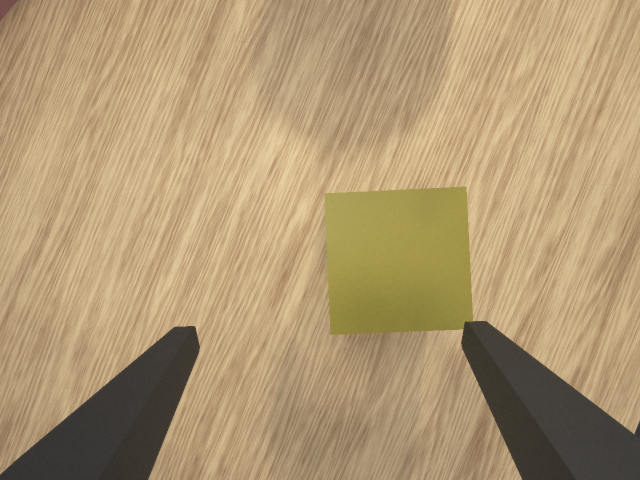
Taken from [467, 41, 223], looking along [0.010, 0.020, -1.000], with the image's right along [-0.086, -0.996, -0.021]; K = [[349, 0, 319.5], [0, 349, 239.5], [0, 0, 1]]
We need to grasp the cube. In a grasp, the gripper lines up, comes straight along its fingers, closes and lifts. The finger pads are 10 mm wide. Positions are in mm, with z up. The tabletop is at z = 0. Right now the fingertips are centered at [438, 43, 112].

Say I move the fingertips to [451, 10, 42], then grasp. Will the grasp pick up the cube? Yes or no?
Yes

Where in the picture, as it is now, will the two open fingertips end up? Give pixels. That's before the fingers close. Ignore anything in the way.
[308, 269] and [472, 265]
